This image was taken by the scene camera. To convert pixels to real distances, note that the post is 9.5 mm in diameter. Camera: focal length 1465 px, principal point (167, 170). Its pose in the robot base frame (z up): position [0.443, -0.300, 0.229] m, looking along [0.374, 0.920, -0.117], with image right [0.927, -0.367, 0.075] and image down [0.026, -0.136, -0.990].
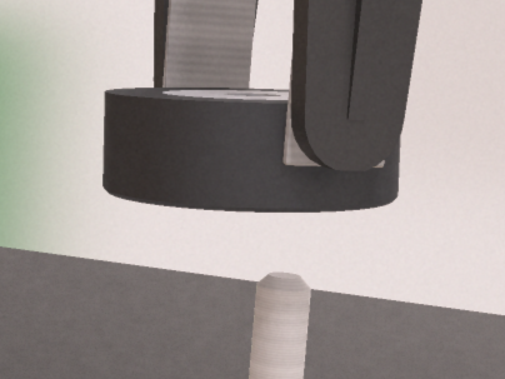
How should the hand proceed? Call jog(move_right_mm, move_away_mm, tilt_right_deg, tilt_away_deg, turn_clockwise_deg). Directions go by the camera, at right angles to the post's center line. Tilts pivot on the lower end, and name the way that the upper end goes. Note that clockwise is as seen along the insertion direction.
jog(7.3, -2.5, 3, -1, 0)

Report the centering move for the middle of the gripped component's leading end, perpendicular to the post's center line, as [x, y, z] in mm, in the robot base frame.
[5.5, -5.5, 0.0]

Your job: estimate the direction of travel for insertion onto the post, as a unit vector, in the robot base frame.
[0.00, 0.00, -1.00]

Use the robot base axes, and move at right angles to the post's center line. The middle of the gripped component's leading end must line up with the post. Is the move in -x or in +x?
+x

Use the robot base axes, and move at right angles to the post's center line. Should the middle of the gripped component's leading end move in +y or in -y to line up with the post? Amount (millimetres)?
-y, 5.5 mm
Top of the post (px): (284, 275)
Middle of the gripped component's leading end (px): (249, 194)
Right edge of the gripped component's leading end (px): (397, 199)
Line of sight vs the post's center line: 80°
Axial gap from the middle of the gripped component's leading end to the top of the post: 13.4 mm
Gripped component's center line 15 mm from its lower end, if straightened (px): (256, 109)
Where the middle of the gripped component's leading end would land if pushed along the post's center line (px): (243, 269)
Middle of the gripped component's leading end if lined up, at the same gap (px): (291, 199)
